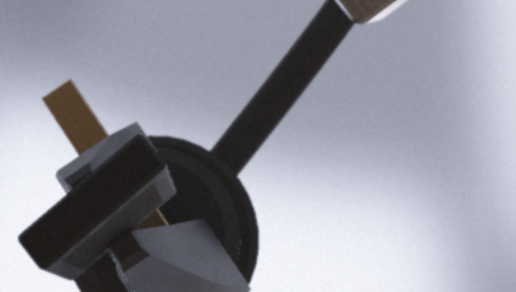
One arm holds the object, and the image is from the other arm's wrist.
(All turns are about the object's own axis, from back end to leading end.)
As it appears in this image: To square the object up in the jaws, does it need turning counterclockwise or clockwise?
Clockwise

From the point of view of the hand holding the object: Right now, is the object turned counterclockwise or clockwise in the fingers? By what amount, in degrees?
7 deg clockwise

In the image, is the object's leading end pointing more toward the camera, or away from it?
Toward

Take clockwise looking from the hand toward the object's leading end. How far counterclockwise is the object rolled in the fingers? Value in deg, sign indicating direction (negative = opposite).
-7
